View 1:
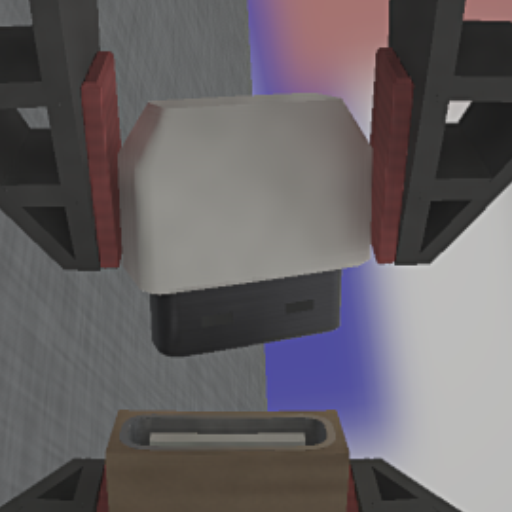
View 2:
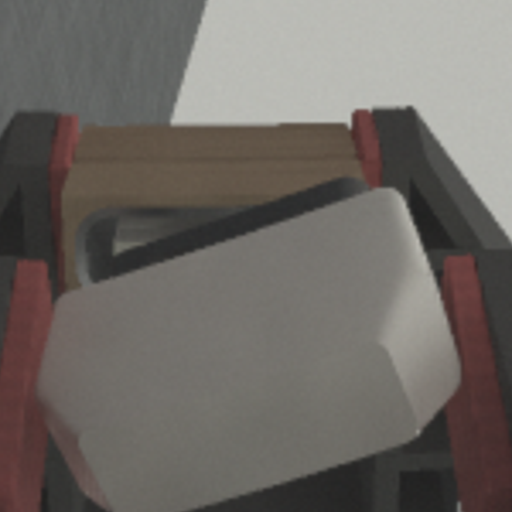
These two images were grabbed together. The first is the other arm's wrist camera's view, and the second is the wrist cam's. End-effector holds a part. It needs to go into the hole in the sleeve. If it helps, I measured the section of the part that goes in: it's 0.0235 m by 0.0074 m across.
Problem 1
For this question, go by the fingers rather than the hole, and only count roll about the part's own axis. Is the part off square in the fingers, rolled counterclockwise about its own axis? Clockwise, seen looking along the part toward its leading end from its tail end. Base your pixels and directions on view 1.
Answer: Yes
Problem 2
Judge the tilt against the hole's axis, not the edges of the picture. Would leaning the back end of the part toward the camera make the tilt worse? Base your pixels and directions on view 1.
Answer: Yes
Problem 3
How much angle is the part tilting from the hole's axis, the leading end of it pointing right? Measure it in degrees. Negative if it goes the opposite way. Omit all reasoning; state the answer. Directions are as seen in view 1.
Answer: 1
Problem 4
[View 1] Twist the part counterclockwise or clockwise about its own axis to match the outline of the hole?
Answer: Clockwise
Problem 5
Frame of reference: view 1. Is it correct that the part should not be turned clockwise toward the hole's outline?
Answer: No
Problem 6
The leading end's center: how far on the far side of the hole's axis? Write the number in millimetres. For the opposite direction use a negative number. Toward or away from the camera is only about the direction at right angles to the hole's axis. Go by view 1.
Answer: 4.9
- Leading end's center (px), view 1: [248, 334]
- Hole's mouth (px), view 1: [227, 432]
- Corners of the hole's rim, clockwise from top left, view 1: [132, 417], [322, 417], [330, 445], [124, 445]
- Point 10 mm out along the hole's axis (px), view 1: [227, 356]
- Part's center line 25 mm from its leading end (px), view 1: [246, 130]
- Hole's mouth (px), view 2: [216, 255]
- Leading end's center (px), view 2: [245, 250]
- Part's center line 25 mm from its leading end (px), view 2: [248, 410]
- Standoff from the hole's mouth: 11.0 mm
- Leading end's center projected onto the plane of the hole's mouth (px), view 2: [242, 206]
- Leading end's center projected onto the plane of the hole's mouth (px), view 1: [247, 415]
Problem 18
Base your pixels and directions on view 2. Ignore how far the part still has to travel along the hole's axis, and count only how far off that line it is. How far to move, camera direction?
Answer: 4.8 mm away from the camera.
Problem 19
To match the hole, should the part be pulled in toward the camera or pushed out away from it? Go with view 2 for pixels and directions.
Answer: Pushed out
